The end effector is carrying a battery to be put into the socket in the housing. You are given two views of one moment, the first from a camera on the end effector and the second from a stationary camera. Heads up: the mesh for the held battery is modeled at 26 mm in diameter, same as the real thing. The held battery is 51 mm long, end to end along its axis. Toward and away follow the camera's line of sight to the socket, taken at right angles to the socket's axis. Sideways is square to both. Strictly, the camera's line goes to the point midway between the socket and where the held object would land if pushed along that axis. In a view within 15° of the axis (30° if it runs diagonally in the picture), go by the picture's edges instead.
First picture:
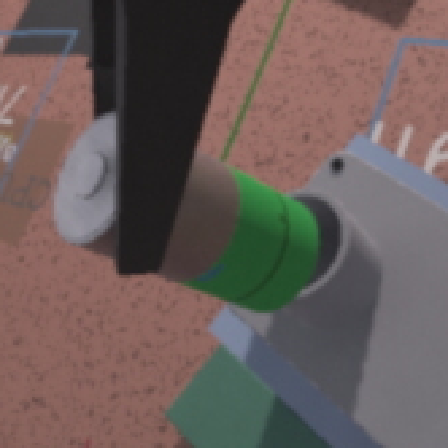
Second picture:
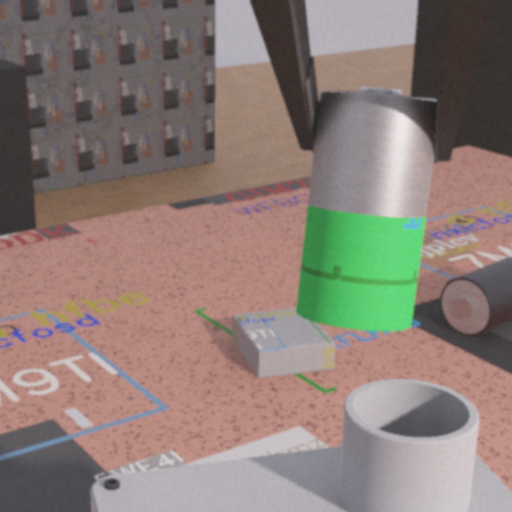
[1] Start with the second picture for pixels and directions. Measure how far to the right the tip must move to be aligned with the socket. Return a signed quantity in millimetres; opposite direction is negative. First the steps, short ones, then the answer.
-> Tip at [352, 319], socket at [410, 408]
Gap along the axis ≈ 21.5 mm
Pushed straight in, it lands at [347, 402]
Its miss has a component of 63.6 px to the left
Scale that way ≈ 4.37 px/mm
Offset = 63.6 / 4.37 = 14.6 mm
Answer: +14.6
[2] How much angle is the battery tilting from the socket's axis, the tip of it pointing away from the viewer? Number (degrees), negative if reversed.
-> -13
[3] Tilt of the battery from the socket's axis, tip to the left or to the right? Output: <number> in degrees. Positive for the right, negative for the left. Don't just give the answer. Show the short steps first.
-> Tip at [352, 319]
50 mm back along its center line: [380, 94]
If it were straight, that would be at [366, 99]
The difference has a component of 12.1 px to the right
At about 4.78 px/mm, that's 12.1 / 4.78 = 2.5 mm
Its tail end leans asin(2.5 / 50) = 3° that way, so its tip points to the left
Answer: -3
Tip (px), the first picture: [273, 256]
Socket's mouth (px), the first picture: [293, 242]
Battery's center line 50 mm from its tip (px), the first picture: [93, 176]
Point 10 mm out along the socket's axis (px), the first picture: [275, 226]
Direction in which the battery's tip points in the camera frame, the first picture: [0.80, 0.28, 0.52]
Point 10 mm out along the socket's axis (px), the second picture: [414, 370]
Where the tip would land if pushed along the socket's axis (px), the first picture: [313, 289]
